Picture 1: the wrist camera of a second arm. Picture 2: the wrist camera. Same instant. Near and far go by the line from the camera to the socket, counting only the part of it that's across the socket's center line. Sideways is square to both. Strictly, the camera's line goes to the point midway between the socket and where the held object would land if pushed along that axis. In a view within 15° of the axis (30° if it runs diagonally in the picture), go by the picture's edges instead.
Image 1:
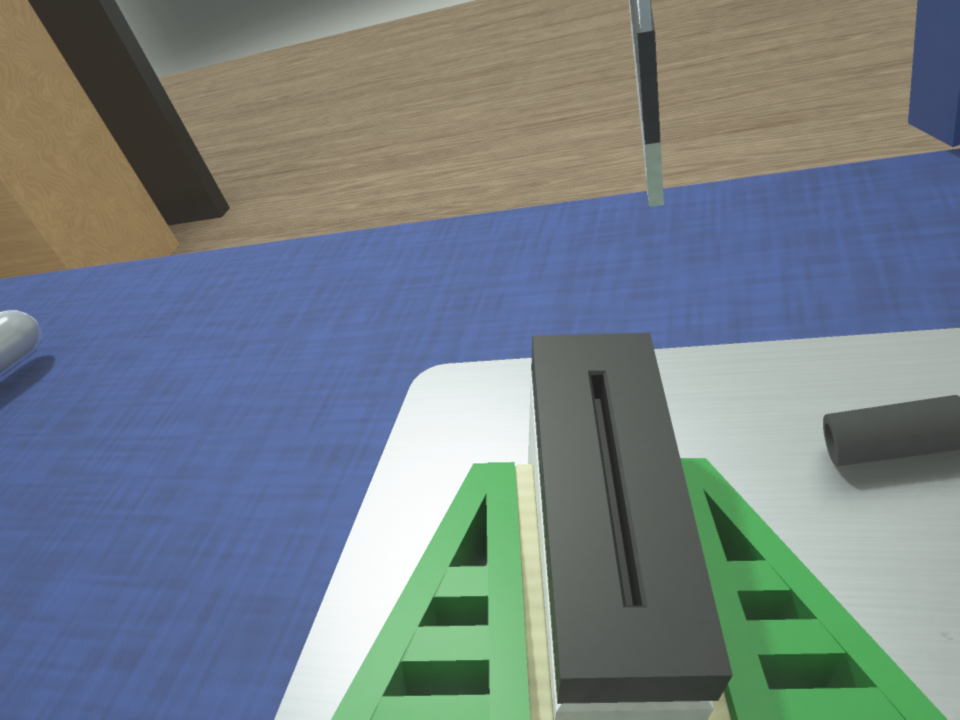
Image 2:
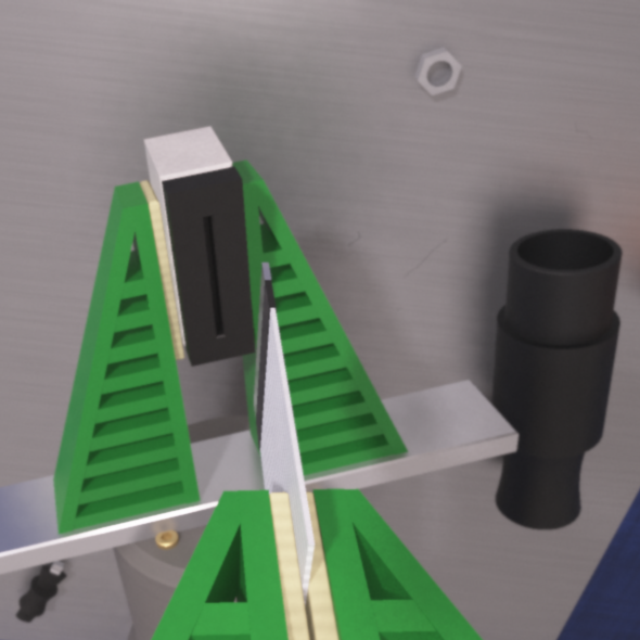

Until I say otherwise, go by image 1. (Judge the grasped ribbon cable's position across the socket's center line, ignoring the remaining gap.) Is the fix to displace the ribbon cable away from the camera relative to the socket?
No

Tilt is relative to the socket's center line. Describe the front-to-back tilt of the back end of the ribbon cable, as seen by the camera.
Leaning toward the camera

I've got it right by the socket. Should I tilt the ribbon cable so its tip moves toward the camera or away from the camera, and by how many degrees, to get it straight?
Tip toward the camera, 3°

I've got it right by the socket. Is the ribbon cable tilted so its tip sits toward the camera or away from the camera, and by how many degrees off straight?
Tip away from the camera, 3°

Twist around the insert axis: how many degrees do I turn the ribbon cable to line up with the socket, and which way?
6°, counterclockwise

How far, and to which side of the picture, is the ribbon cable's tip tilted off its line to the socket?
11° to the right

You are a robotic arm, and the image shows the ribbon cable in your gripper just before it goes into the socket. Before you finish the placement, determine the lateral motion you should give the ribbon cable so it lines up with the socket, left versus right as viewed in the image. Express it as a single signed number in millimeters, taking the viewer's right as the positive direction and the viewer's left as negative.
+2.1 mm

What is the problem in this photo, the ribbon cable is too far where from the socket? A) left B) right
A
